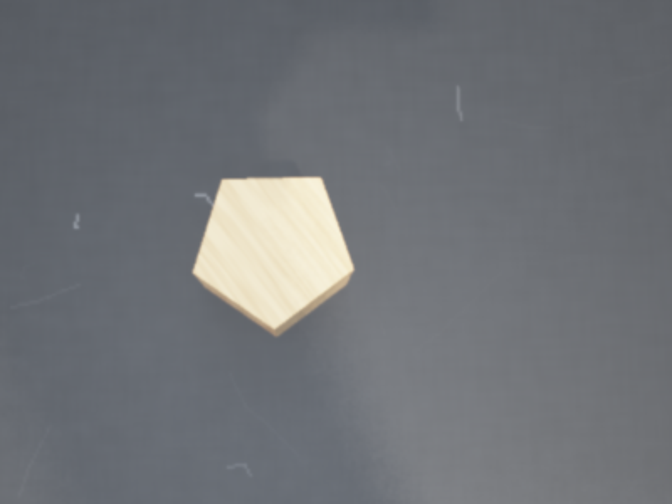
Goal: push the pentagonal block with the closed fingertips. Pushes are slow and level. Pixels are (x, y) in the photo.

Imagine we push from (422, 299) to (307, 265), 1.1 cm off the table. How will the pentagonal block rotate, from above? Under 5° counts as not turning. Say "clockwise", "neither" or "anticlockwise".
neither
